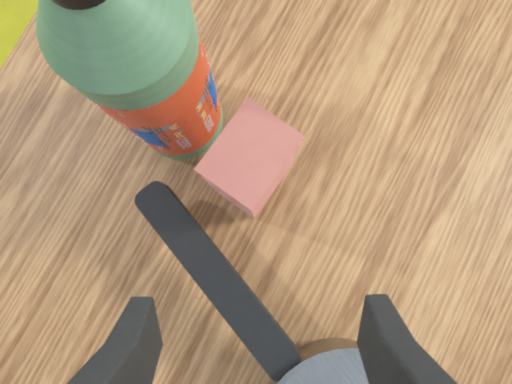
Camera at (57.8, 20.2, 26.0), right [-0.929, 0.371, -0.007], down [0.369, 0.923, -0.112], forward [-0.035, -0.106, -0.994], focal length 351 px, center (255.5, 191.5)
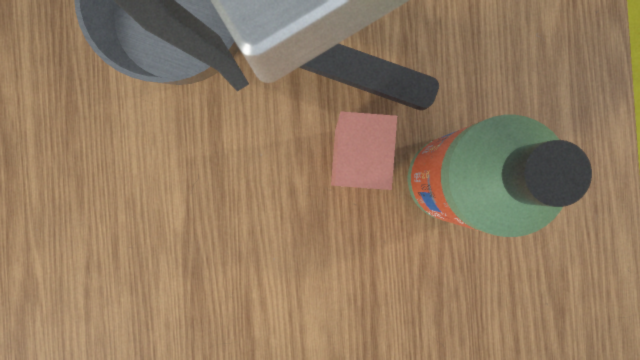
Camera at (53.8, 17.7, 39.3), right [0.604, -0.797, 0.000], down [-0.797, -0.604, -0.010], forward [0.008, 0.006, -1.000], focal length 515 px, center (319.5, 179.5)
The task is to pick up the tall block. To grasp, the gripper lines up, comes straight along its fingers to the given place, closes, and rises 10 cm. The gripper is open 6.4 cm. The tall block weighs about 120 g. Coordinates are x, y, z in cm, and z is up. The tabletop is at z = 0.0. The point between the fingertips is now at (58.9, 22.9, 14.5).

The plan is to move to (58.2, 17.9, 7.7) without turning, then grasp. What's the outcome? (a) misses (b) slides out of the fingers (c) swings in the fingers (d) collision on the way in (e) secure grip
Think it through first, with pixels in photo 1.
Open fingertips: (174, 192) and (296, 190)
Their height above the table: 7.7 cm
Way in: clear.
The fingers overlap it by 2.7 cm from their tips.
They meet a corner or a slope.
That's too steep for friction to hold.
Answer: b

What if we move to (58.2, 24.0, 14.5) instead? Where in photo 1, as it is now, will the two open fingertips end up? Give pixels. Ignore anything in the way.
(191, 347) and (394, 345)

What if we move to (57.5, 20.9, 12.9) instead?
(186, 246) and (360, 244)

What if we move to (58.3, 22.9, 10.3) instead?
(196, 293) and (344, 291)

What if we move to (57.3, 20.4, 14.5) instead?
(178, 229) and (374, 227)

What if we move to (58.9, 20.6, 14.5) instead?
(134, 254) and (332, 252)

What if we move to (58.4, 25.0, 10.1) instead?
(212, 338) and (359, 337)

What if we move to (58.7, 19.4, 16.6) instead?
(96, 217) and (335, 214)
